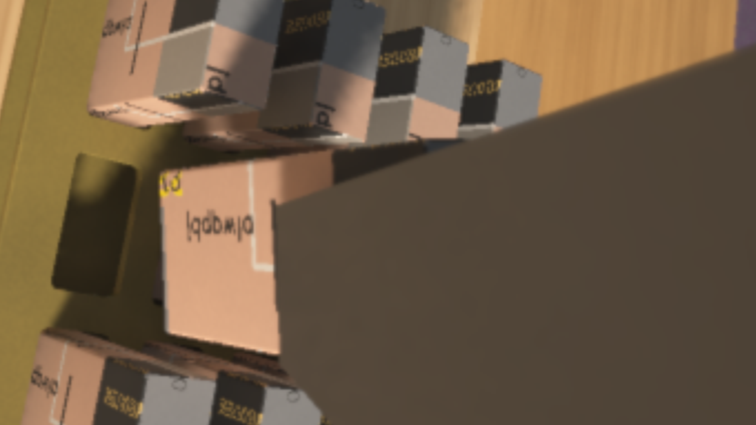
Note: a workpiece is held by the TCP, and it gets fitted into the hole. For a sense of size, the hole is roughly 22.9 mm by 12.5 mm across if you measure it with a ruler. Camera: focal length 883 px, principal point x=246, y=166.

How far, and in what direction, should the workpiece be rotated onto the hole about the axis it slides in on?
13 degrees clockwise
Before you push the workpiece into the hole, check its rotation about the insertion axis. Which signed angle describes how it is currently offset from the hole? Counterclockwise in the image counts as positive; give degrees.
+13°
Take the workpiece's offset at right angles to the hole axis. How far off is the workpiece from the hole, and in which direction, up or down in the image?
2.0 mm down
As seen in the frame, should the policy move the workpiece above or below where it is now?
Above
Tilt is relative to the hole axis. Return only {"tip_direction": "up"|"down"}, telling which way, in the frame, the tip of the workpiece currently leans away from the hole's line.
{"tip_direction": "down"}
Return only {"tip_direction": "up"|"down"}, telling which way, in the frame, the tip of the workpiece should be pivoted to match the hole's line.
{"tip_direction": "up"}
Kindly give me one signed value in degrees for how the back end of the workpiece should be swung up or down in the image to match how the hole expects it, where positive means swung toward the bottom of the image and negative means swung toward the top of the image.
+3°
